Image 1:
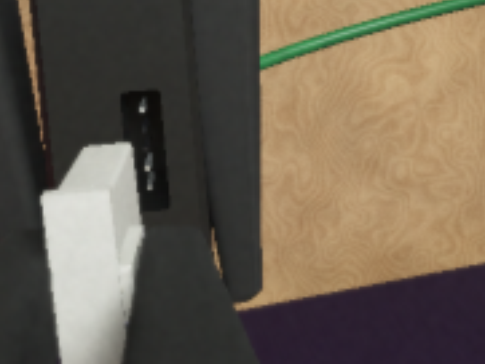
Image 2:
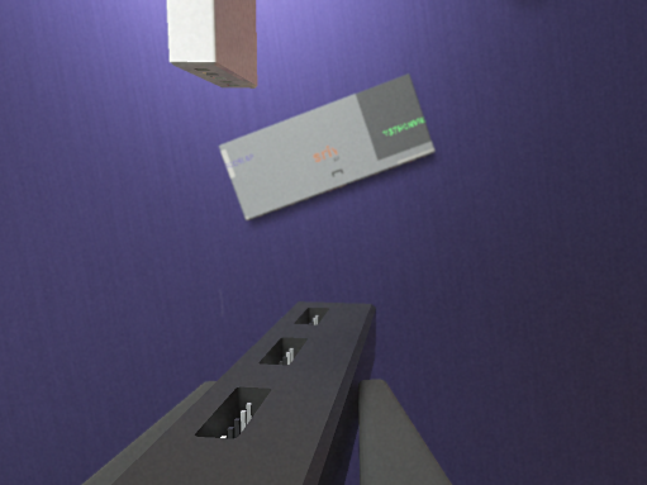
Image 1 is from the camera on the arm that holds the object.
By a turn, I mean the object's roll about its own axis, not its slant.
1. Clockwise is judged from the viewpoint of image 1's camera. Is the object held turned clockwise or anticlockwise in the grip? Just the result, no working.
anticlockwise
